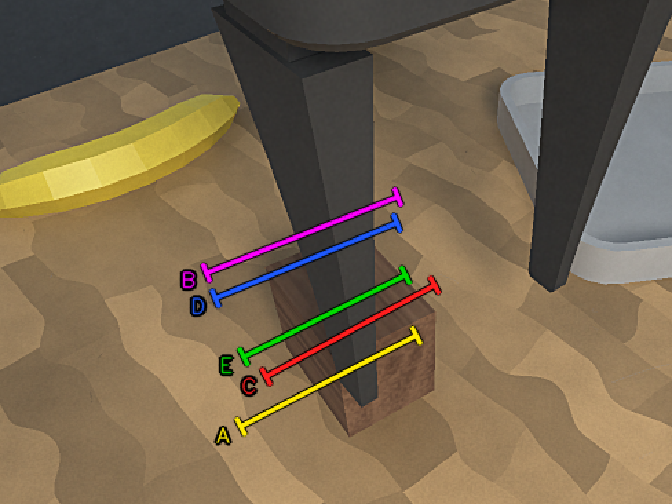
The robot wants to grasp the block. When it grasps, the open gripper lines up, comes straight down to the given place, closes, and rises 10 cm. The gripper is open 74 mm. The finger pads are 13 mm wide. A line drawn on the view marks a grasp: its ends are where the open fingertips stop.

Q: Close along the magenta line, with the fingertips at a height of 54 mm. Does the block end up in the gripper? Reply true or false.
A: false
